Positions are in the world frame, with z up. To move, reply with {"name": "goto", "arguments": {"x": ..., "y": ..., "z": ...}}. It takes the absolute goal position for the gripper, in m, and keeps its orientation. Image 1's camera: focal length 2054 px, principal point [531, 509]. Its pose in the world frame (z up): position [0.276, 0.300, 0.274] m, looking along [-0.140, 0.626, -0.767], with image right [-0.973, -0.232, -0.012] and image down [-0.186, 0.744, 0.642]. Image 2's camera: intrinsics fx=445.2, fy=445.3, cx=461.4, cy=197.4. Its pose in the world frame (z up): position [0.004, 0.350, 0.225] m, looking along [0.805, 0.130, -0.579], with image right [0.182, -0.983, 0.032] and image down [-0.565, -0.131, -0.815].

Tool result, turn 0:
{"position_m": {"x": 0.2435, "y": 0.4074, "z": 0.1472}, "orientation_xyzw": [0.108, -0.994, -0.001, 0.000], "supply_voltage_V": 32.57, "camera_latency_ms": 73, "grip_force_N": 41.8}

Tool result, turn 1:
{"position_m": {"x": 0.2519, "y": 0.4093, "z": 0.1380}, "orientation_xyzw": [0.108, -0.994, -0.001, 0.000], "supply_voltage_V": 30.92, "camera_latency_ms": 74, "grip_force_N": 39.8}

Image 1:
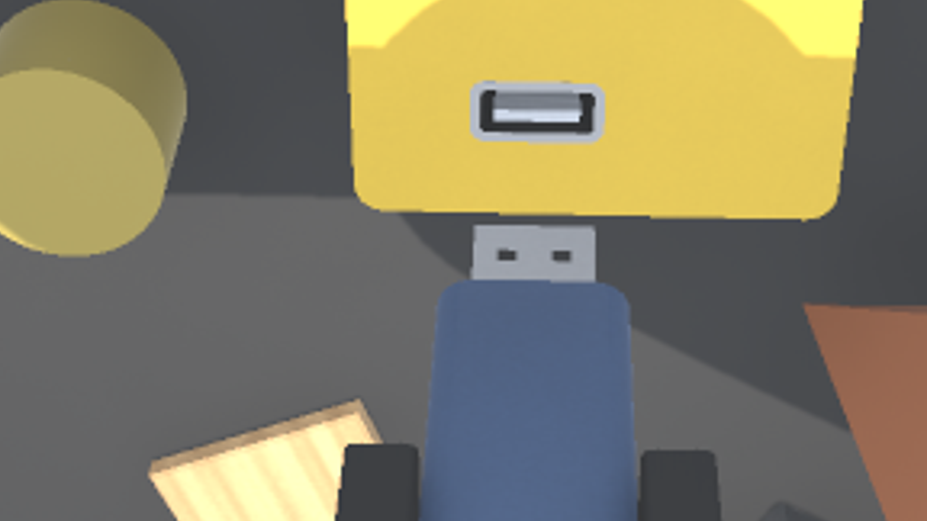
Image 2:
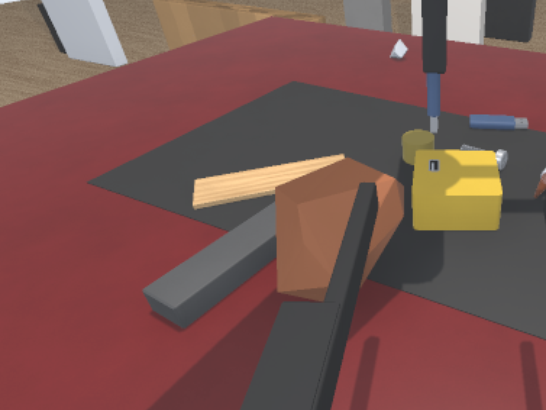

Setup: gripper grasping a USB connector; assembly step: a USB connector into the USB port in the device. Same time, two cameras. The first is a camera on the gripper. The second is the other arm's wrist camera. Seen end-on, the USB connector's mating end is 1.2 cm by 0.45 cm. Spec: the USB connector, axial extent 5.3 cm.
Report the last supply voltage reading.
30.92 V
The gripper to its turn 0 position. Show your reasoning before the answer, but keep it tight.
Now at {"x": 0.2519, "y": 0.4093, "z": 0.1380}
Move by {"x": -0.0084, "y": -0.0019, "z": 0.0092}
x: 0.2519 - 0.0084 = 0.2435
y: 0.4093 - 0.0019 = 0.4074
z: 0.1380 + 0.0092 = 0.1472
Final answer: {"name": "goto", "arguments": {"x": 0.2435, "y": 0.4074, "z": 0.1472}}
